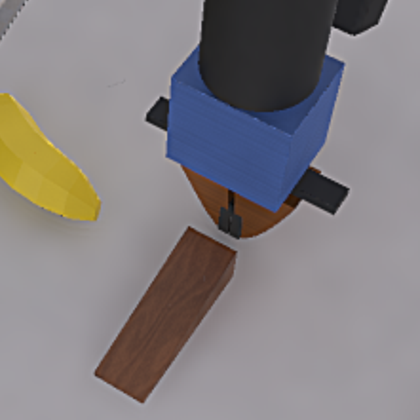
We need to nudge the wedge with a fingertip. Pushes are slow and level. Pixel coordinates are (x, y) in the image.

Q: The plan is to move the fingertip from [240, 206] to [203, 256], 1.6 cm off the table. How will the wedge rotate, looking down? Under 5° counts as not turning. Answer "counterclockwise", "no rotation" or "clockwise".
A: no rotation
